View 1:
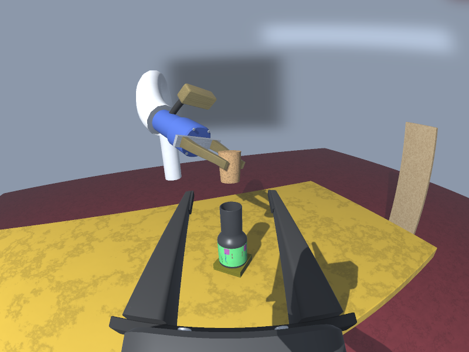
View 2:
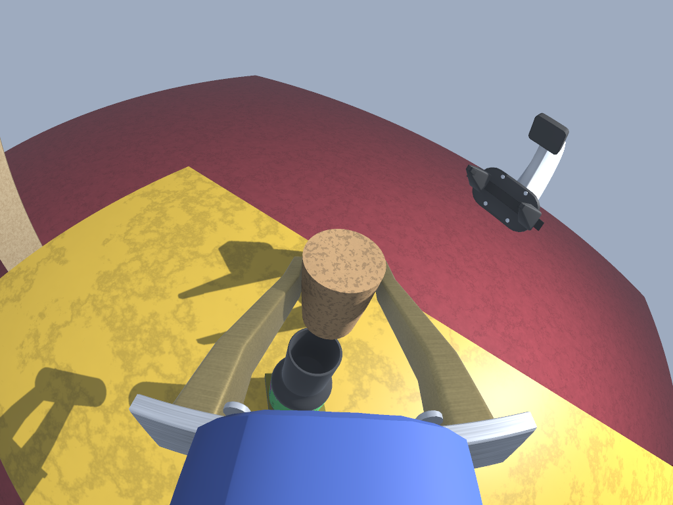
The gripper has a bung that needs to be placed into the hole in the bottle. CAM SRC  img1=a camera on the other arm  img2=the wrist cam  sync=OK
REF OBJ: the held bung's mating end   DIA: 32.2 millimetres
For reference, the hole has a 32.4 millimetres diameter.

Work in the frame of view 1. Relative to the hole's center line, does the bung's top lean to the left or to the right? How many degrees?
1° right
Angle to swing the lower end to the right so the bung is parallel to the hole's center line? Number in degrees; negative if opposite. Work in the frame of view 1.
+1
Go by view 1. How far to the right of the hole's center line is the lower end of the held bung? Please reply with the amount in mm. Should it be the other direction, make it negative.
+1.0
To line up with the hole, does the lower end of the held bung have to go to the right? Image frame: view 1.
No
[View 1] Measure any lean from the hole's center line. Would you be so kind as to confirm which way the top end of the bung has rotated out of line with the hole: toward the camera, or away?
Away
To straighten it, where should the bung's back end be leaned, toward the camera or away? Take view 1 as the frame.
It should be leaned toward the camera.
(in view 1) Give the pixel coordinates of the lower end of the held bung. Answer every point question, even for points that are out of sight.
(230, 181)
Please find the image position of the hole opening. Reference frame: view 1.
(230, 206)
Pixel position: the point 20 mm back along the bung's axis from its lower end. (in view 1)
(230, 168)
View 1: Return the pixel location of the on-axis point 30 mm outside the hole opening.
(229, 188)
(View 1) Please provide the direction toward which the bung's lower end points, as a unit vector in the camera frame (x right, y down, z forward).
[0.02, 0.97, 0.24]
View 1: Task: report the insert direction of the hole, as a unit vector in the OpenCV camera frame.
[0.04, 0.94, 0.33]
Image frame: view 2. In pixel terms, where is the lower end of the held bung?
(329, 315)
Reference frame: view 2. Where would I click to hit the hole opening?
(315, 350)
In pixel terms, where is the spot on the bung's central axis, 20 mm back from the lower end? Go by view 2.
(335, 293)
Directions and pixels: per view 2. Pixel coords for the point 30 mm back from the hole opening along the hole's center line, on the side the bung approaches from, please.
(325, 327)
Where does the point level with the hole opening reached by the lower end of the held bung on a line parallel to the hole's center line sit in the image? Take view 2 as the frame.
(314, 349)
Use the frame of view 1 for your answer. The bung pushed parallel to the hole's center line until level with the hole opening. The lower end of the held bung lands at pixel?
(231, 206)
